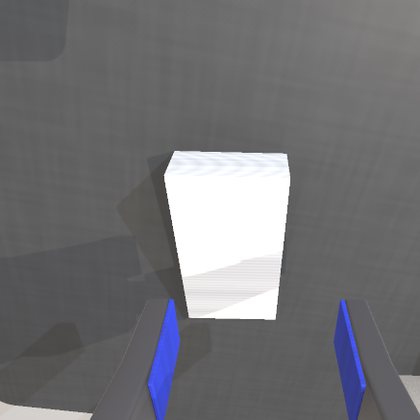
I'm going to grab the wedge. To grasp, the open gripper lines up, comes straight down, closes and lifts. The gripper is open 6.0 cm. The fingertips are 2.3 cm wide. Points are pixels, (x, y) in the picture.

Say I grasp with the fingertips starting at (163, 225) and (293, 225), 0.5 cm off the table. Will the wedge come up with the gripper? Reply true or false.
true
